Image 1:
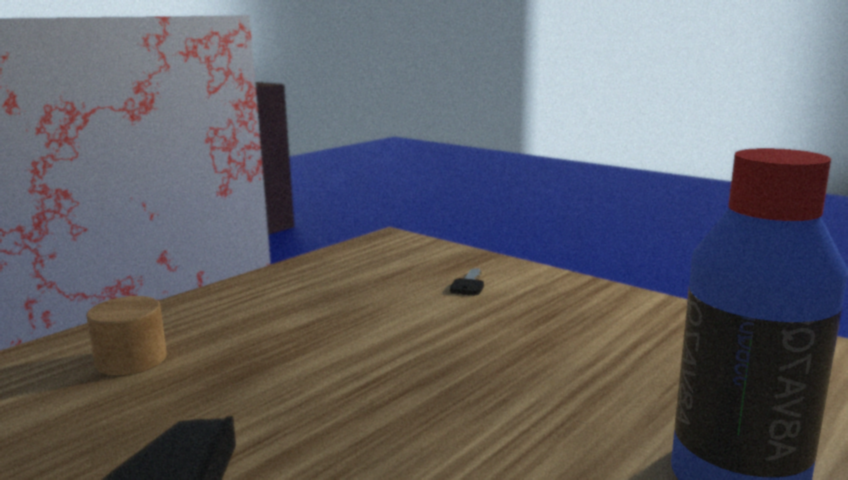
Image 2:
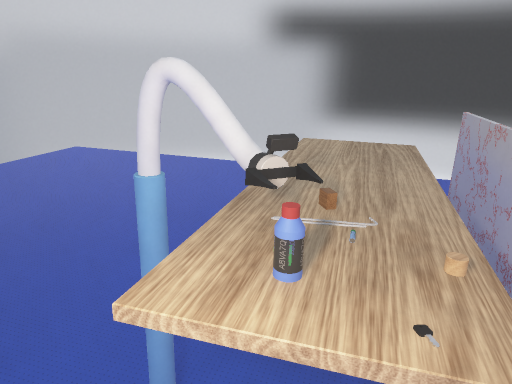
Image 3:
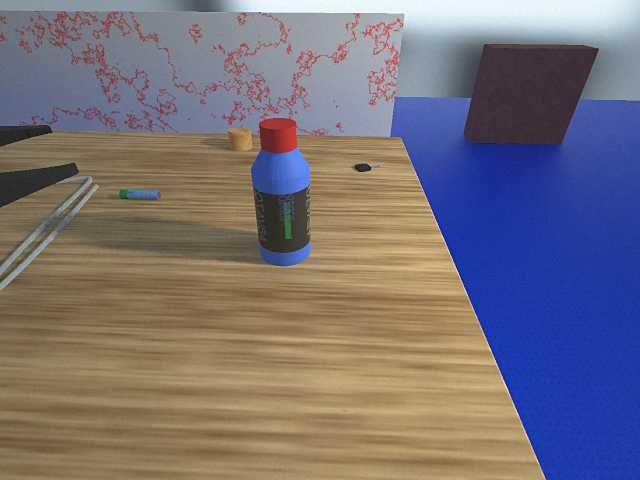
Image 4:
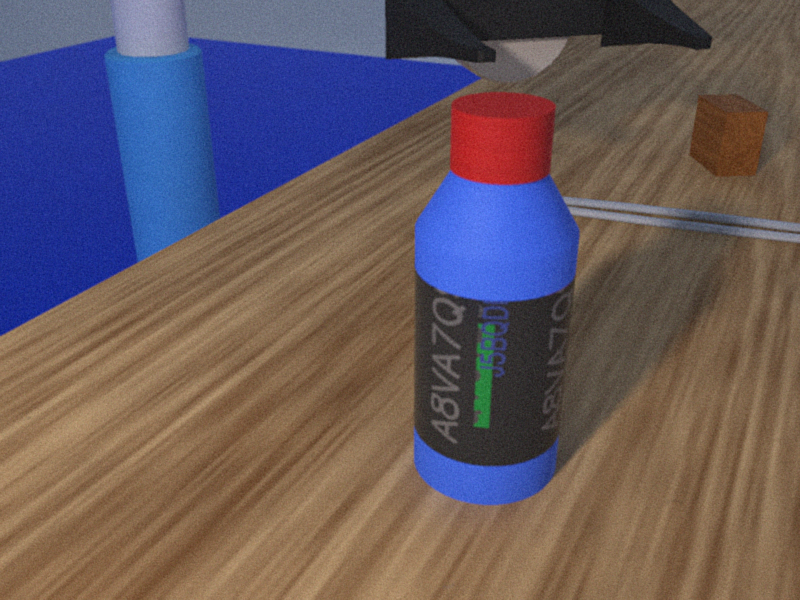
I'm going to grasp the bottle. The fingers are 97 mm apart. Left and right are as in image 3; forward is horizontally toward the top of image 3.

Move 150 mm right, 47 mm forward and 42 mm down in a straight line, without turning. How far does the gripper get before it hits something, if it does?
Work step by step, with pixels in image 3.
Path of the gripper's tip: [62, 145] to [272, 172]
Height above the table: 104 mm to 61 mm
After 120 mm, a finger hits the bottle at [256, 185].
Answer: About 120 mm
